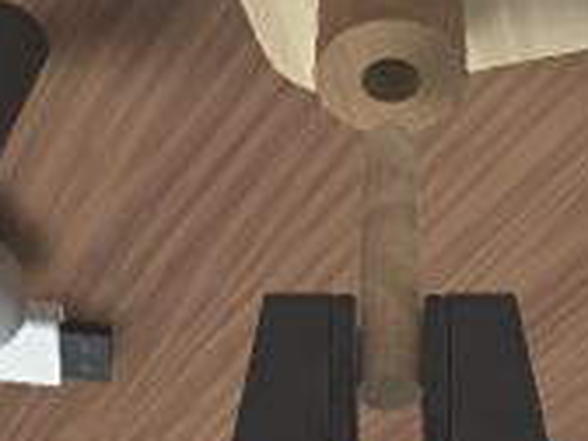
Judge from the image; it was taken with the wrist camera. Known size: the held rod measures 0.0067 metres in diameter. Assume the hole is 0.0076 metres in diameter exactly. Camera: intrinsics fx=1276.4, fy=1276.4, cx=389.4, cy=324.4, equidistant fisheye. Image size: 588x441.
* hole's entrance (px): (391, 80)
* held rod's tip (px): (389, 122)
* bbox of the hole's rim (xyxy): [360, 58, 421, 103]
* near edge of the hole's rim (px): (390, 57)
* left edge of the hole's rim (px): (360, 81)
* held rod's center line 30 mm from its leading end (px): (389, 319)
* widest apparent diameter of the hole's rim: 61 px
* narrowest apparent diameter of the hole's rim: 45 px
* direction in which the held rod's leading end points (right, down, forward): [0.00, -0.79, 0.61]
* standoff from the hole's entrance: 7.3 mm
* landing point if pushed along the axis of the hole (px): (389, 82)
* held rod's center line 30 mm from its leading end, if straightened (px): (390, 319)
